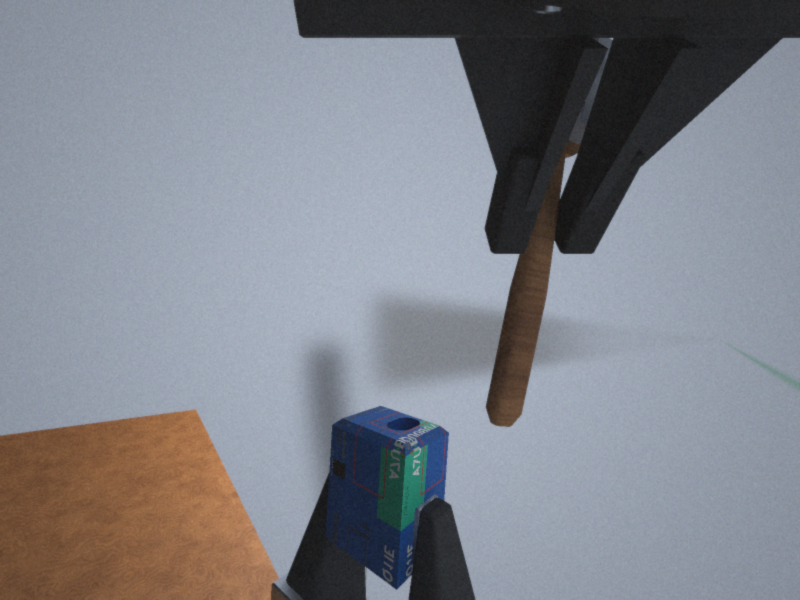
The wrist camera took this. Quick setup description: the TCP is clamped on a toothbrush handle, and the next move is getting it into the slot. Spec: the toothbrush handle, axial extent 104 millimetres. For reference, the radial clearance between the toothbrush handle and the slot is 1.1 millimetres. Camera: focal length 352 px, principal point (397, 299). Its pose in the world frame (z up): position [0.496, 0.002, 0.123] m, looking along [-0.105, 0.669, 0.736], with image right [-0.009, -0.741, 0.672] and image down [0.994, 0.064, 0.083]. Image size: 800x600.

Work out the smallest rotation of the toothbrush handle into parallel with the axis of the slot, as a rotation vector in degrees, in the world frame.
[1, -3, -6]
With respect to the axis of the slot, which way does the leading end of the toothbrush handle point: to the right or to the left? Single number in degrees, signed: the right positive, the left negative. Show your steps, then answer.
Leading end at (500, 423)
50 mm back along its center line: (536, 252)
If it were straight, that would be at (513, 250)
The difference has a component of 22.8 px to the right
At about 3.69 px/mm, that's 22.8 / 3.69 = 6.2 mm
Its tail end leans asin(6.2 / 50) = 7° that way, so its leading end points to the left
Answer: -7
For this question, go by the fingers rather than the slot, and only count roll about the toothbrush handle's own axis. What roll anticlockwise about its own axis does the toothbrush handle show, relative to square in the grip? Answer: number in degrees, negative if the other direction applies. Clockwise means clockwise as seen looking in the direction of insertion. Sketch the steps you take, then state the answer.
Across its leading end, its midline runs from (491, 423) to (510, 423)
Square in the fingers, that would run from (489, 421) to (512, 425)
So it's rolled about 21° anticlockwise
Answer: +21
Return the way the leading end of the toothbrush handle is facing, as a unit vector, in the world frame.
[0.97, 0.24, 0.00]
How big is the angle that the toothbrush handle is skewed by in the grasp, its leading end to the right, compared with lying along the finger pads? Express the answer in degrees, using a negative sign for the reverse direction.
-11
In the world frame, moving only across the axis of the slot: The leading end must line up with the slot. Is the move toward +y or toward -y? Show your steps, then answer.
Move to the right ≈ -30.2 mm, along [0.08, -0.83, 0.55]
Move further from the camera ≈ 15.6 mm, along [-0.12, 0.54, 0.84]
y: -30.2 × -0.83 + 15.6 × 0.54 = 33.5 mm
Answer: +y
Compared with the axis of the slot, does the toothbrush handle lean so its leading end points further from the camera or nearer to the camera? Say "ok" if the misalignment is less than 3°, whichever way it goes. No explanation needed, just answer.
ok
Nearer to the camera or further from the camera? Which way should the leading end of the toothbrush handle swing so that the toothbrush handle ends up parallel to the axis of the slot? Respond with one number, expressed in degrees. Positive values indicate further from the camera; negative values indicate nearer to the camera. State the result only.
-1
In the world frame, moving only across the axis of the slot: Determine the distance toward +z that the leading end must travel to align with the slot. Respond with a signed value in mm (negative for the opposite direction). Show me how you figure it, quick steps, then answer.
Move to the right ≈ -30.2 mm, along [0.08, -0.83, 0.55]
Move further from the camera ≈ 15.6 mm, along [-0.12, 0.54, 0.84]
z: -30.2 × 0.55 + 15.6 × 0.84 = -3.5 mm
Answer: -3.5
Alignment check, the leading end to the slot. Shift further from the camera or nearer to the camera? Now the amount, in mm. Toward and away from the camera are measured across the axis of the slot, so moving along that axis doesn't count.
15.6 mm further
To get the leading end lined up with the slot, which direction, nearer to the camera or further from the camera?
further
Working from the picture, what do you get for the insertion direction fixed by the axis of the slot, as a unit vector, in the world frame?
[0.99, 0.13, 0.06]
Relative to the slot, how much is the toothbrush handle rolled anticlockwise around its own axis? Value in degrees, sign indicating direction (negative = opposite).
-30
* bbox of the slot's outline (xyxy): [386, 417, 420, 430]
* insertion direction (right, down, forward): [-0.06, 1.00, 0.03]
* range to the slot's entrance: 13.0 cm
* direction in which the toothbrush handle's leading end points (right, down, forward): [-0.18, 0.98, 0.06]
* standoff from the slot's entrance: 9.6 mm
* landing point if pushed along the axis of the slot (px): (498, 456)
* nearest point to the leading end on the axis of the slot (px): (405, 396)
